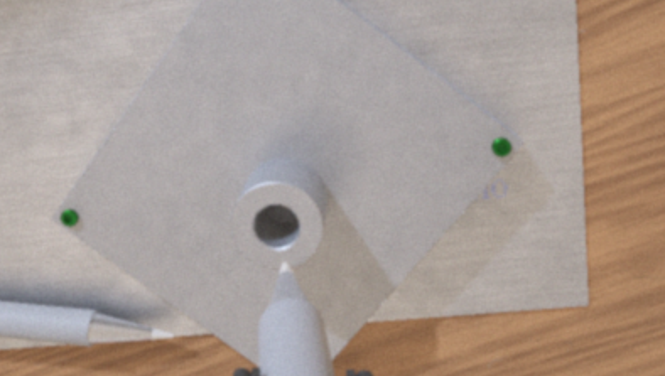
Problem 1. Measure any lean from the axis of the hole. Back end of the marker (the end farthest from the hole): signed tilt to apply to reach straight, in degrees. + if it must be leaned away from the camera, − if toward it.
3°
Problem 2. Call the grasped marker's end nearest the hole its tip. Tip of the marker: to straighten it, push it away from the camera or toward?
Toward
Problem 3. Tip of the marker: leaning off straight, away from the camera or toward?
Away
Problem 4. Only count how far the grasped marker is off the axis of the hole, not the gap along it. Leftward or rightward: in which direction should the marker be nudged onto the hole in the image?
Leftward
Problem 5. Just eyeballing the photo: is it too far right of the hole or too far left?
It's too far right.
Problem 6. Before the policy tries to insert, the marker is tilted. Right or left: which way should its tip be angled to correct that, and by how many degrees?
Right, 8 degrees
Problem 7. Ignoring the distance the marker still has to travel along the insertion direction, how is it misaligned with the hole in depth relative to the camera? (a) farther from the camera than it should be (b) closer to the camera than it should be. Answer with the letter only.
b
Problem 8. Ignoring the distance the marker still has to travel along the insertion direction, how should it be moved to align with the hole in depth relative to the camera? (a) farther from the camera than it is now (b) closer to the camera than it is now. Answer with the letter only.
a
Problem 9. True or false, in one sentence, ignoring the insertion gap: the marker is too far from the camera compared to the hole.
False, it is not too far from the camera.
